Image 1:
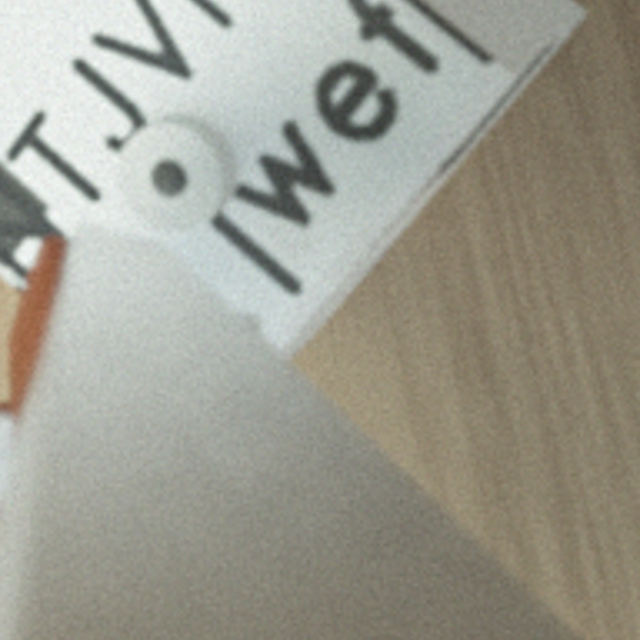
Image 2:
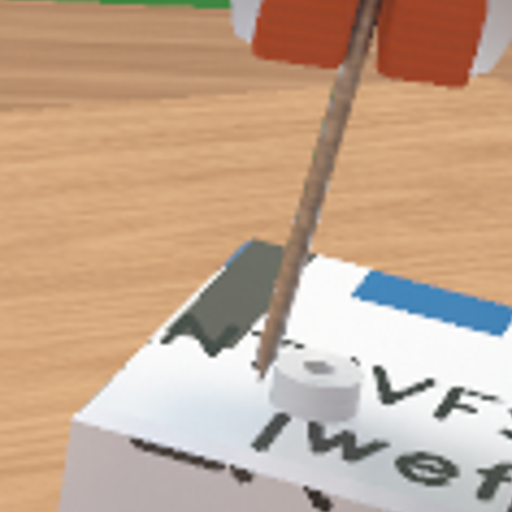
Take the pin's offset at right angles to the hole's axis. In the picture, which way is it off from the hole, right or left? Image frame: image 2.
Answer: left

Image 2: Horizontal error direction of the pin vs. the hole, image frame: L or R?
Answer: L

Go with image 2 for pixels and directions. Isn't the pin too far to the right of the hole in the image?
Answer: No

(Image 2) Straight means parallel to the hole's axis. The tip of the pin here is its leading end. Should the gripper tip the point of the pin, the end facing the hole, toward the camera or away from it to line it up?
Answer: Away from it

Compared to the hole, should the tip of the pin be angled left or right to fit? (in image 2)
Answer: Right.

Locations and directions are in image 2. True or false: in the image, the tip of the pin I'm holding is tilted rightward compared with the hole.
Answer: False

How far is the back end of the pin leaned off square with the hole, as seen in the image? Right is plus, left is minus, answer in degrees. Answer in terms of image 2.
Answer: 6°

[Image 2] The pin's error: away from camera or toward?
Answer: Toward the camera.

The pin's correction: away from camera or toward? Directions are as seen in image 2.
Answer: Away from the camera.
